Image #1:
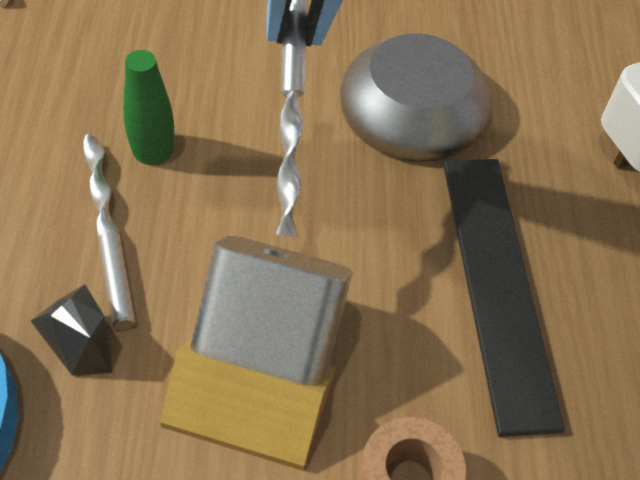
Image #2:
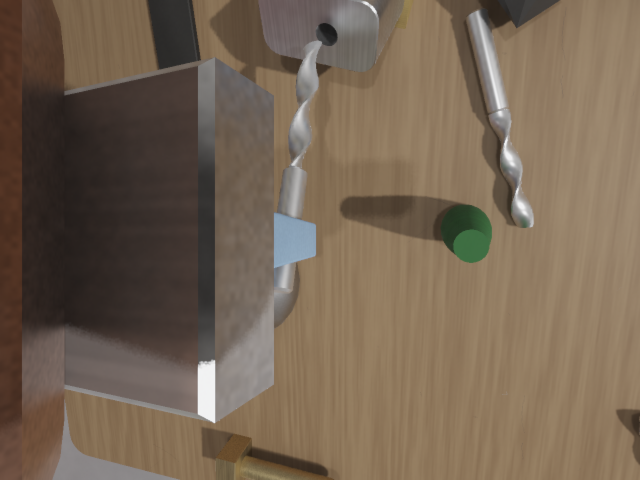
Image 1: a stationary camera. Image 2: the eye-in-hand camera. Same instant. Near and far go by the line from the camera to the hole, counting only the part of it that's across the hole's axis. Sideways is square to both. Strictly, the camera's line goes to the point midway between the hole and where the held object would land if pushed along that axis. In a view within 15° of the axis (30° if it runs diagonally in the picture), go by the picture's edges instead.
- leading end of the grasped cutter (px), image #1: (287, 235)
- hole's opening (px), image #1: (274, 253)
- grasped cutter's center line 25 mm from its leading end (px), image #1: (289, 171)
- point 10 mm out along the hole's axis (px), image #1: (280, 228)
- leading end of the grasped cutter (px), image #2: (312, 46)
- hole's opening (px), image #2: (326, 34)
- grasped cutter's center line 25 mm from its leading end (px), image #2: (305, 99)
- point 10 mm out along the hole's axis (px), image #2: (317, 48)
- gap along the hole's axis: 8 mm
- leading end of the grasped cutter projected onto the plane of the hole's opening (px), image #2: (319, 35)
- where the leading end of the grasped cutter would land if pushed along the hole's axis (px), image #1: (282, 255)

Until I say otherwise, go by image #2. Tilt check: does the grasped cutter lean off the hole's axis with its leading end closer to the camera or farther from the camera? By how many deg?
6° closer

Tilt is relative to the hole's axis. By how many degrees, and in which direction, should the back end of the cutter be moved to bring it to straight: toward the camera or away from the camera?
6°, toward the camera

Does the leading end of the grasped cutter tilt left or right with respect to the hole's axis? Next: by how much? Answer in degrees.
21° left

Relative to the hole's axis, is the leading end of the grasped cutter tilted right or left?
left

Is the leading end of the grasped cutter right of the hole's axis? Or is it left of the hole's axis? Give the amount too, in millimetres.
2 mm left

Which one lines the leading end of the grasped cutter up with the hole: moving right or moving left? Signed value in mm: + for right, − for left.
+2

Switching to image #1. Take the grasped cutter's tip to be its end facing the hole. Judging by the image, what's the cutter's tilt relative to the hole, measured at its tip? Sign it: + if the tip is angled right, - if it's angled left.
12°

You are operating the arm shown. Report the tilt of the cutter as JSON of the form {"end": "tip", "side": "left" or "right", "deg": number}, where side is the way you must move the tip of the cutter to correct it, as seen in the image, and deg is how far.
{"end": "tip", "side": "left", "deg": 12}
